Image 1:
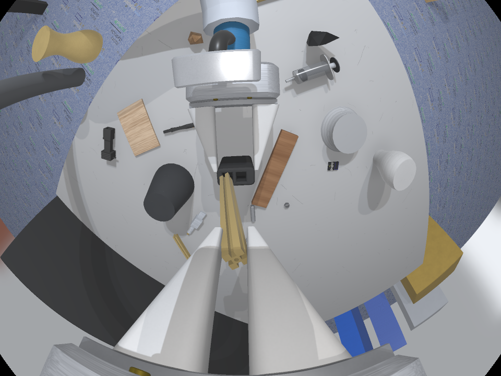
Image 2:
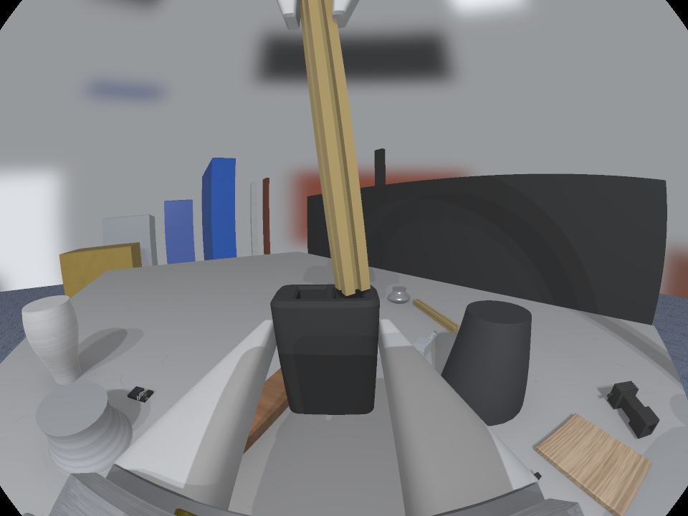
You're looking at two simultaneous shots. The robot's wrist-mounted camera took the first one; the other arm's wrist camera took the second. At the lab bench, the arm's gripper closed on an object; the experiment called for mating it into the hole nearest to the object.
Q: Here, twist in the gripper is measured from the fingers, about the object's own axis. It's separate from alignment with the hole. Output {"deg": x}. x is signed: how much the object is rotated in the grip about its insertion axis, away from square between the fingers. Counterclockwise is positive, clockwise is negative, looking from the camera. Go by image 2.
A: {"deg": 25}

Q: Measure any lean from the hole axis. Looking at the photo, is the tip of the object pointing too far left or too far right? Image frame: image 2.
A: It's pointing too far right.

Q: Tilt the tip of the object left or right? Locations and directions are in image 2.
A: Left

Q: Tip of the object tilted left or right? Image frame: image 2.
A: Right

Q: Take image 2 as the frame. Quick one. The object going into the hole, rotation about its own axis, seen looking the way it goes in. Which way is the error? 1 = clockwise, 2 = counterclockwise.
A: 2

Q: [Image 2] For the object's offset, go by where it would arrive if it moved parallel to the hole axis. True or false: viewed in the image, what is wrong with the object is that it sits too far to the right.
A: True

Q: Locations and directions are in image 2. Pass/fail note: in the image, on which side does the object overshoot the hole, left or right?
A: Right

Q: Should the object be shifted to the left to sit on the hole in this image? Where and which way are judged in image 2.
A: Yes

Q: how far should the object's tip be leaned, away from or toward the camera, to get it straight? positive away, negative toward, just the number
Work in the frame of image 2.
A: -2°
